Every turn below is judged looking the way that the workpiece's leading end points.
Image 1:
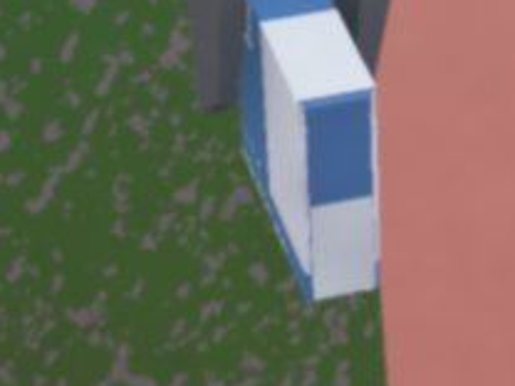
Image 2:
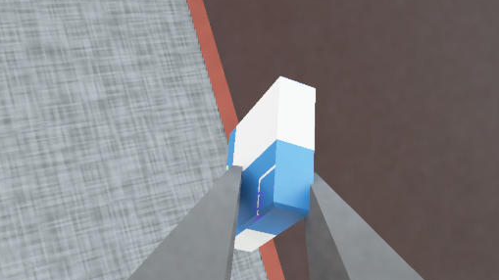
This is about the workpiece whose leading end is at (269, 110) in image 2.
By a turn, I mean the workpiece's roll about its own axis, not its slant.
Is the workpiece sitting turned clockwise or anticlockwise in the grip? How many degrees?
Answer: Clockwise, 22 degrees
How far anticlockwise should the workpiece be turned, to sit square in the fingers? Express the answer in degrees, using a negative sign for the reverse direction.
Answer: 22
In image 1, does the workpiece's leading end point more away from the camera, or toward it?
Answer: Toward
